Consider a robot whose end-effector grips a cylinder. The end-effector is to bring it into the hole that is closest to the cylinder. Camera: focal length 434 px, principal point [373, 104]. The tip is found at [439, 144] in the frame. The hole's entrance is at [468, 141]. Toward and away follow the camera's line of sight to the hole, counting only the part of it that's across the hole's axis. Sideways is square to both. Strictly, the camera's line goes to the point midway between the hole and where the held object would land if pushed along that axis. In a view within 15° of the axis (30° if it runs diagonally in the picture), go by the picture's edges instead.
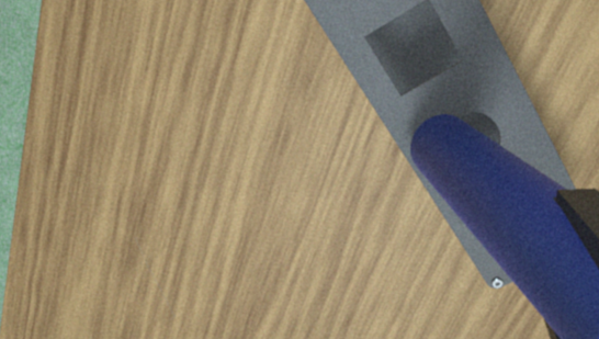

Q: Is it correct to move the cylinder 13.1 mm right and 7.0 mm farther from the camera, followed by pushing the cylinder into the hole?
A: No. Tilt the cylinder's tail end 13 deg left, pivoting on its tip. Then make that move, and push it straight in.
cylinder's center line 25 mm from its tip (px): [461, 163]
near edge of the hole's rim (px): [455, 114]
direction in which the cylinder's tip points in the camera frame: [-0.22, -0.24, 0.95]
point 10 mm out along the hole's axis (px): [473, 150]
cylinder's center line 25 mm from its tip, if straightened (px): [449, 168]
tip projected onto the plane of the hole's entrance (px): [438, 141]
